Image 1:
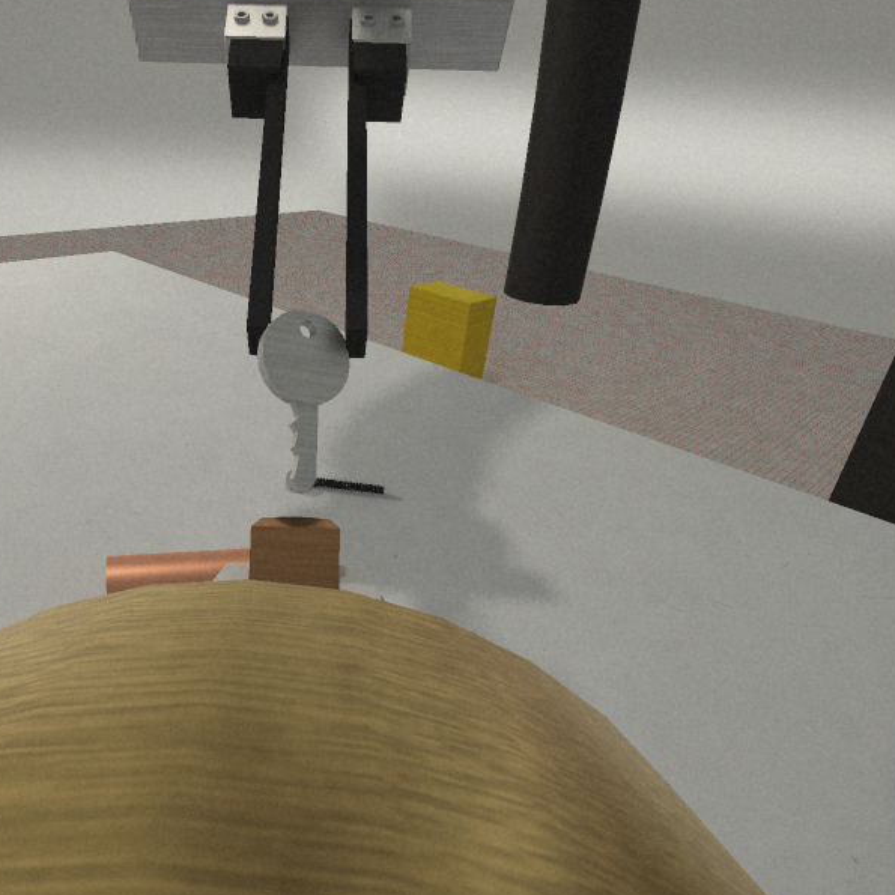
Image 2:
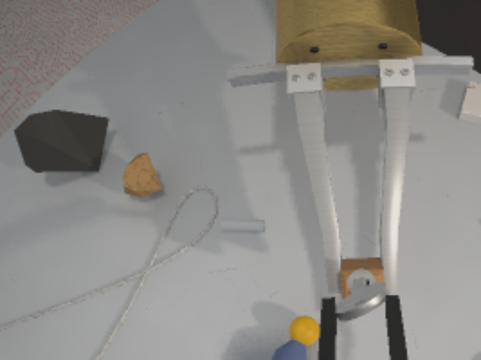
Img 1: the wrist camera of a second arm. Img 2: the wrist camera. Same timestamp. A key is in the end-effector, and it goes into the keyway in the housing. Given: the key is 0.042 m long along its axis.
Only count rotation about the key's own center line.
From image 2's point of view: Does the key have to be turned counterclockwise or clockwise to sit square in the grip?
Clockwise
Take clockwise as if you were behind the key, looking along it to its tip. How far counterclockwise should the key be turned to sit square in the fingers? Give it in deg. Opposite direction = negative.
-25.2
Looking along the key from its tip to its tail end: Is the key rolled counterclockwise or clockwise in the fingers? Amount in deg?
Clockwise, 25.2 deg
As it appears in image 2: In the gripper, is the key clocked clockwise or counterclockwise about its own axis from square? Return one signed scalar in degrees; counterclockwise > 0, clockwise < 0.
25.2
